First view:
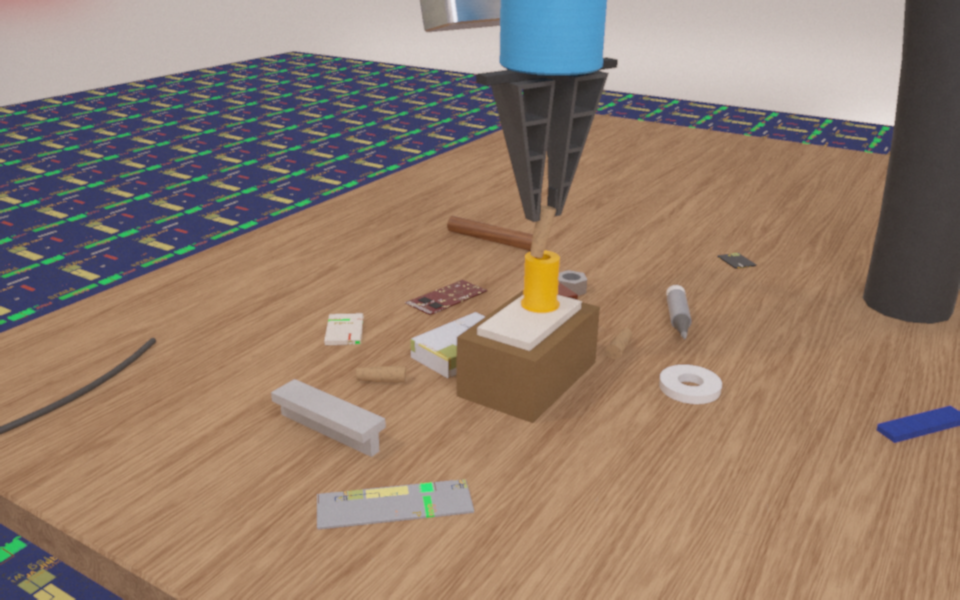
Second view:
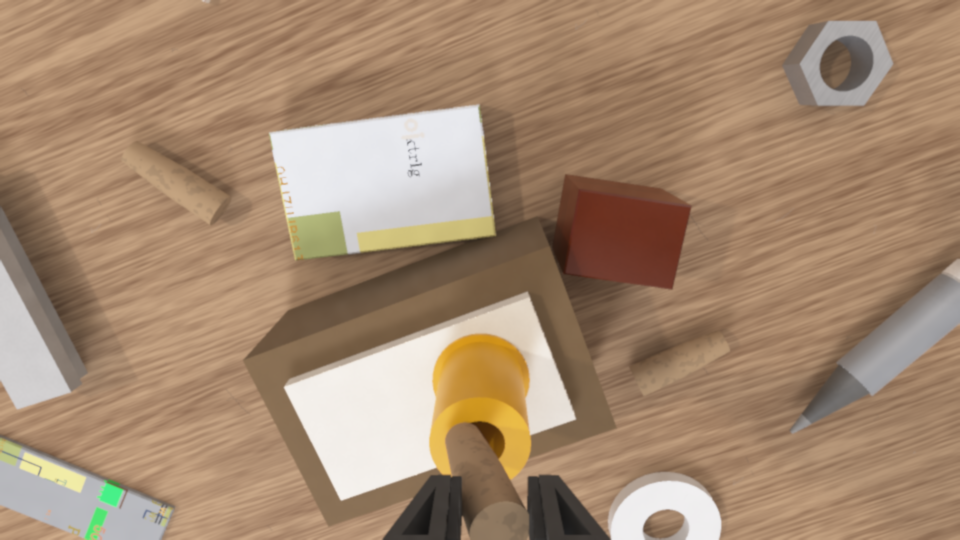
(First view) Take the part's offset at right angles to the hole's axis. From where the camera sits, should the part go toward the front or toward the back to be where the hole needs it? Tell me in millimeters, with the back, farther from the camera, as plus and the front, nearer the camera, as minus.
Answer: +1.2 mm
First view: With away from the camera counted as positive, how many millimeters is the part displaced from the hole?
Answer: -1.2 mm
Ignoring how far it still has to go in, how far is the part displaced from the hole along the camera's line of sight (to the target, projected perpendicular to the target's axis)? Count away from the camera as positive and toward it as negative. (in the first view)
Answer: -1.2 mm
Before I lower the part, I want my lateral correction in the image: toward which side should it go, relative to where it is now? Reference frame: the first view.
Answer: The right.
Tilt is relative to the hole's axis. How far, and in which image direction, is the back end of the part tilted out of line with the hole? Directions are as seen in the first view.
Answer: 10° to the right
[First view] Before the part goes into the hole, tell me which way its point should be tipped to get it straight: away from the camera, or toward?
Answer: Away
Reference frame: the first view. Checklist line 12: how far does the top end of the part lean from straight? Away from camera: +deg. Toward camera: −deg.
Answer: 9°
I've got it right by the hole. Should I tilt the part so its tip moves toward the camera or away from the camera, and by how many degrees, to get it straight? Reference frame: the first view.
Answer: Tip away from the camera, 9°
